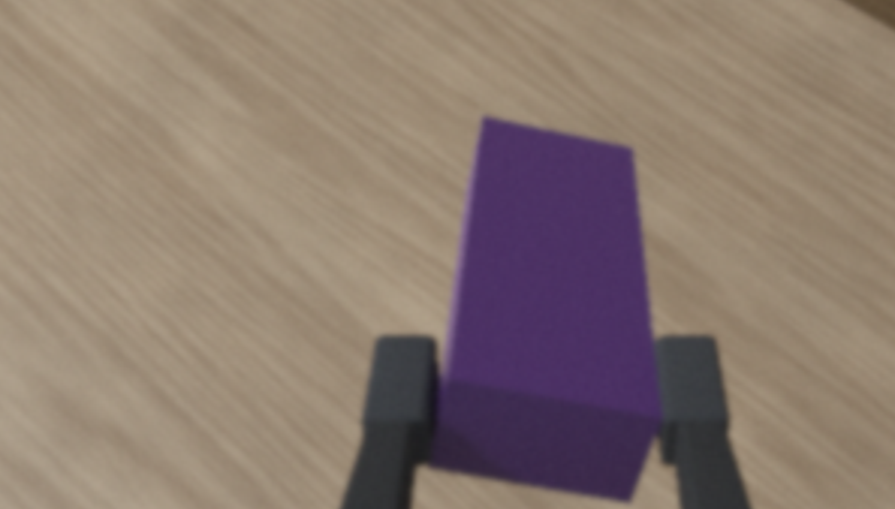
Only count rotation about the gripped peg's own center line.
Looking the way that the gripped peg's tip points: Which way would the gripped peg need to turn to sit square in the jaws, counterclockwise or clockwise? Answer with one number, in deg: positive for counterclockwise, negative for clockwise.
+13
